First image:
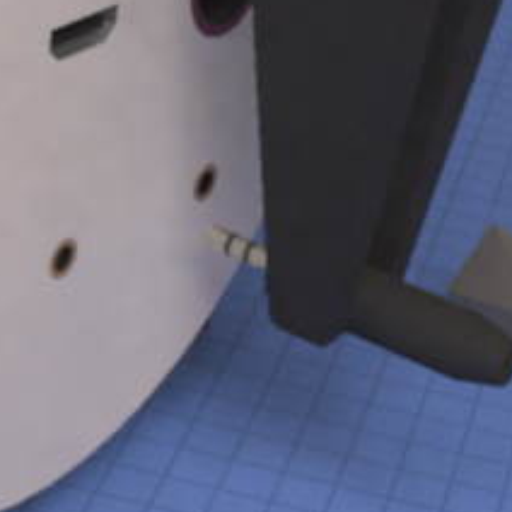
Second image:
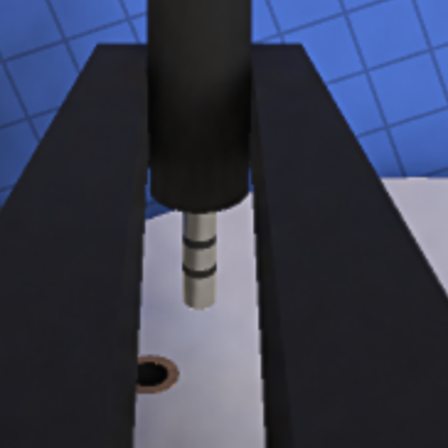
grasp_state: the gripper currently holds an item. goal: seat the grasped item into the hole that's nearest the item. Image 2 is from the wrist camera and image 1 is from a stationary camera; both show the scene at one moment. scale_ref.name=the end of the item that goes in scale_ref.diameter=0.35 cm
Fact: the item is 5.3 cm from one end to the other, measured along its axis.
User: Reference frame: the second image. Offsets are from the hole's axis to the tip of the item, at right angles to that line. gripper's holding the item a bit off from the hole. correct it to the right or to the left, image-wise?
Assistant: to the left
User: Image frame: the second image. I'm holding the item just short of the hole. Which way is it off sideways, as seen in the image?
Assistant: Right.
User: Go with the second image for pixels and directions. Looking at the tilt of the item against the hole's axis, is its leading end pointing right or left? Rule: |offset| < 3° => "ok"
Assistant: ok
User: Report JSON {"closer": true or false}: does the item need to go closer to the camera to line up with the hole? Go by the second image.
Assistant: {"closer": true}
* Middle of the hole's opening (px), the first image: x=205, y=182
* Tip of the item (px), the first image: x=208, y=234
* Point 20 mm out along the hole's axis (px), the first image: x=311, y=227
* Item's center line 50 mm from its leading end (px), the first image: x=490, y=356
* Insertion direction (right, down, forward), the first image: [-0.82, -0.32, 0.46]
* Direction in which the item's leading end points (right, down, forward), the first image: [-0.82, -0.32, 0.46]
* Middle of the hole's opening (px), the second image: x=148, y=374
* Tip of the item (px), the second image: x=199, y=303
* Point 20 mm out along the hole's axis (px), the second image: x=146, y=205
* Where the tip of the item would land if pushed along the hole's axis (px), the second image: x=199, y=343
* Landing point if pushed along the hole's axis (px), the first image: x=182, y=222
